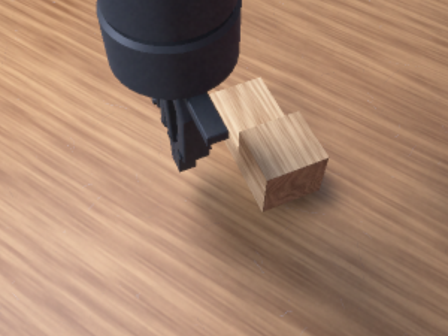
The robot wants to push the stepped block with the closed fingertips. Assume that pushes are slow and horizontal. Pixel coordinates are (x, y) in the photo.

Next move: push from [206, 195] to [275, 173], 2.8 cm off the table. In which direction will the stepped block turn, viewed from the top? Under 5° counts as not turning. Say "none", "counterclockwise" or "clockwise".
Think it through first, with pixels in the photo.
In the photo, it goes mostly right.
The center of mass is at [268, 145]. Projected to the push's height, it's at [269, 133].
The push's line passes below the center of mass.
Pushing right, below the center of mass, turns it counterclockwise.
Answer: counterclockwise
